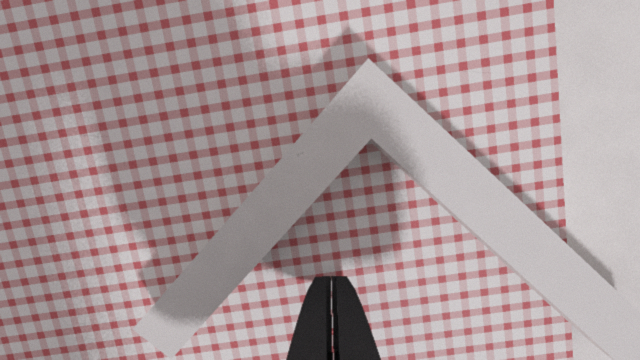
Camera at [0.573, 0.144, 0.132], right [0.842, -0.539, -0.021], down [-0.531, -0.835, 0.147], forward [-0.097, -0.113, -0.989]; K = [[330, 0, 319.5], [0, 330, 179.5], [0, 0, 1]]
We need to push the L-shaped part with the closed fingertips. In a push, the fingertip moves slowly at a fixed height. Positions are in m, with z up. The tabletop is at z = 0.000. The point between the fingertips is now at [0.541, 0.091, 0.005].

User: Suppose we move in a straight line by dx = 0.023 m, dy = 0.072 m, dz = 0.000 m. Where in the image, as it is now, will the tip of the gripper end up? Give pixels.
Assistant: [281, 99]

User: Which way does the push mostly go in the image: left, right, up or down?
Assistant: up

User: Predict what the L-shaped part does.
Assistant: It slides, and turns clockwise by about 25° (seen from above).
